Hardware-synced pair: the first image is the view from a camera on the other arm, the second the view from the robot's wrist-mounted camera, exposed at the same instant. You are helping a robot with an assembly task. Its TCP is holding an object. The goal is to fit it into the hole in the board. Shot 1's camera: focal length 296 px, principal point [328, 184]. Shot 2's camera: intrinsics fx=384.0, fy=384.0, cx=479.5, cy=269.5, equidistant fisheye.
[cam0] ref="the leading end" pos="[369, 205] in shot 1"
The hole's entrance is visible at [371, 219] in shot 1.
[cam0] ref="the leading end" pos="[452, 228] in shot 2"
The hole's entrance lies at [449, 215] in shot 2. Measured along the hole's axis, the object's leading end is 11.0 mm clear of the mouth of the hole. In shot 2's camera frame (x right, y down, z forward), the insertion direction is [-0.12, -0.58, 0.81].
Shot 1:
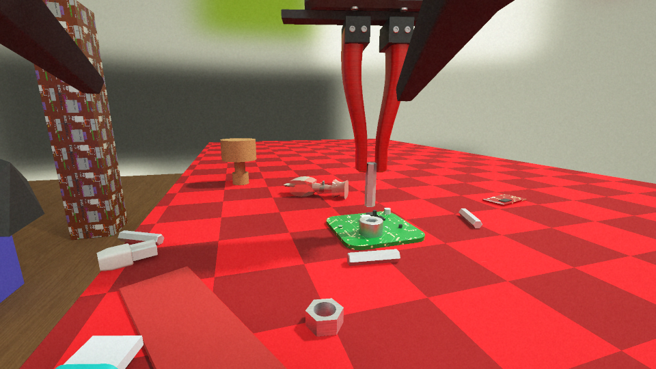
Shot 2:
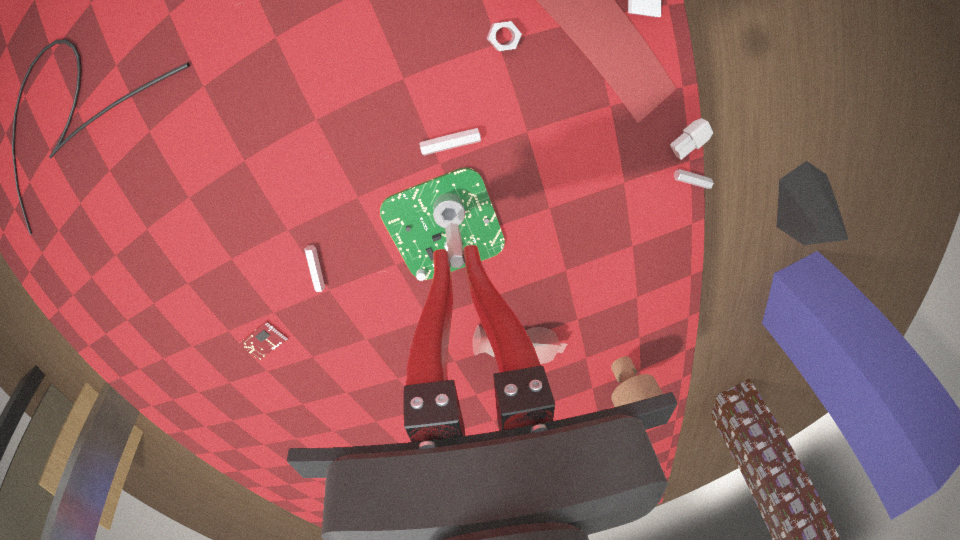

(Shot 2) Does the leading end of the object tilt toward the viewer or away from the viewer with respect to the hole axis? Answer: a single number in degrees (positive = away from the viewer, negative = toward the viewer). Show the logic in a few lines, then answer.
If it were straight, the object would be seen about 29° from end-on
It's seen about 29° from end-on
Its tail end leans 29 - 29 = 0°
=> 0

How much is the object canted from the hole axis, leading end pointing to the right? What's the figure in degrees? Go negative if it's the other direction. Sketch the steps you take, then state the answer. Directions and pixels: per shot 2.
Leading end at [452, 228]
30 mm back along its center line: [456, 255]
If it were straight, that would be at [456, 255]
The difference has a component of 0.0 px to the left
At about 1.87 px/mm, that's 0.0 / 1.87 = 0.0 mm
Its tail end leans asin(0.0 / 30) = 0° that way
=> 0

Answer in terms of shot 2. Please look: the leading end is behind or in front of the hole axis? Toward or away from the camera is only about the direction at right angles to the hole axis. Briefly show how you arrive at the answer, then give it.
Shot 2: leading end at [452, 228], hole at [449, 215]
Shot 1: leading end at [369, 205], hole at [371, 219]
Let g be the gap along the axis, d the offset away from shot 2's camera, and s the offset to the right in shot 2
s ≈ 1.0 mm
In shot 2 it looks 8.2 mm out along the axis: 0.46 g + 0.89 d = 8.2
In shot 1 it looks 11.4 mm out along the axis: 0.94 g + 0.33 d - 0.07 s = 11.4
Solving: g = 11.0 mm, d = 3.6 mm
=> Behind
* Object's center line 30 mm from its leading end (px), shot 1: [371, 170]
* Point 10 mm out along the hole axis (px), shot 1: [371, 208]
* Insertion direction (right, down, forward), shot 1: [0.00, 0.97, 0.23]
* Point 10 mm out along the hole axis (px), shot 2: [450, 222]
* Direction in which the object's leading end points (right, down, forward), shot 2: [-0.12, -0.58, 0.81]
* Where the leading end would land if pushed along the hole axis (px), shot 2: [451, 219]
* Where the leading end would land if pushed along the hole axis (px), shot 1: [369, 218]
